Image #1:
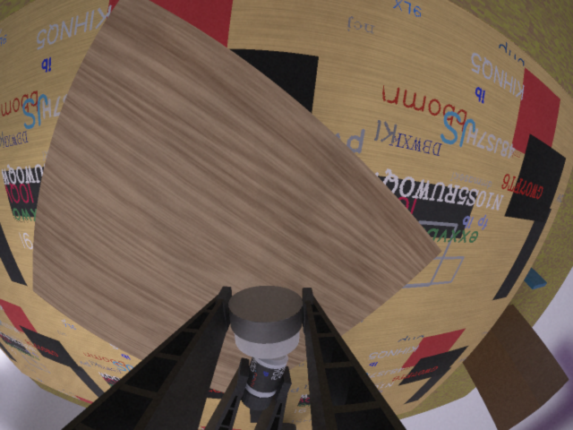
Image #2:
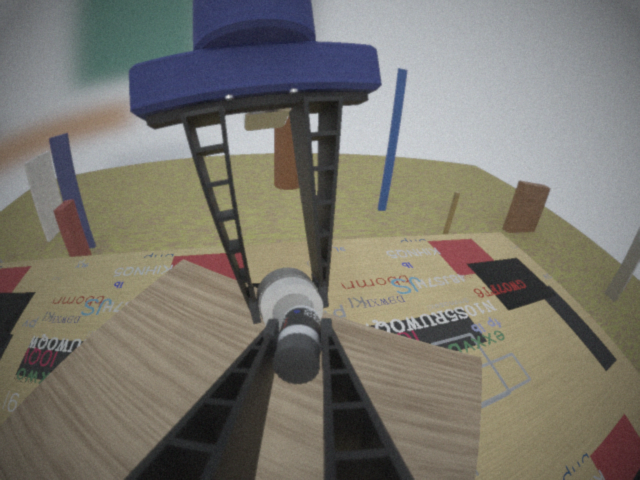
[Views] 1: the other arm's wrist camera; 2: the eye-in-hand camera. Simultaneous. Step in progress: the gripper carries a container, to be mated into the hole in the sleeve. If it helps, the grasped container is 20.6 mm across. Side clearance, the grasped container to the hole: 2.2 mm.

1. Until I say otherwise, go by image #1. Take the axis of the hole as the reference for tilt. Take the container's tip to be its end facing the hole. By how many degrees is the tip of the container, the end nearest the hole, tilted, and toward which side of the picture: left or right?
17.0° to the right
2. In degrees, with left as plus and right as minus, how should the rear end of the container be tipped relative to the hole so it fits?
-17.0°
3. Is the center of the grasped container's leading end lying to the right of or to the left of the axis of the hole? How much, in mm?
2.5 mm right
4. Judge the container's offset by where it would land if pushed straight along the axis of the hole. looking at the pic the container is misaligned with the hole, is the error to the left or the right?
to the right
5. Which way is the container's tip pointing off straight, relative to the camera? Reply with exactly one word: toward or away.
away
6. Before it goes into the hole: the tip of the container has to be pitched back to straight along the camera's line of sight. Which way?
Toward the lens
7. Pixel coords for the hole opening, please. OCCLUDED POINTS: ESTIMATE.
[267, 337]
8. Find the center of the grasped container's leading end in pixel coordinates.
[272, 351]
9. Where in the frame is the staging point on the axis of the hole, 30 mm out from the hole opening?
[269, 374]
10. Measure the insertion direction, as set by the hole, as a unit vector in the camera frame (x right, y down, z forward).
[0.00, -0.98, -0.22]
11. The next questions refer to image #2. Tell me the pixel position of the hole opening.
[293, 312]
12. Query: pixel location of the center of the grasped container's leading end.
[302, 321]
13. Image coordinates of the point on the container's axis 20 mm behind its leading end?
[299, 339]
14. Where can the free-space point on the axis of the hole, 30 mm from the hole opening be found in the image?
[306, 341]
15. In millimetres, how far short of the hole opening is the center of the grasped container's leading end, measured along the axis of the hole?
10.7 mm
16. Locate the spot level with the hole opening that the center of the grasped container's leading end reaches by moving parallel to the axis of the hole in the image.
[297, 311]
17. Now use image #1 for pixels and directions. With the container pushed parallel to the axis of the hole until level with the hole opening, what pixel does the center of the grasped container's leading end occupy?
[271, 337]
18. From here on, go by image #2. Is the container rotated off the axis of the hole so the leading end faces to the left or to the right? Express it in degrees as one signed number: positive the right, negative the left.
+14.3
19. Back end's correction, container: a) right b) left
a
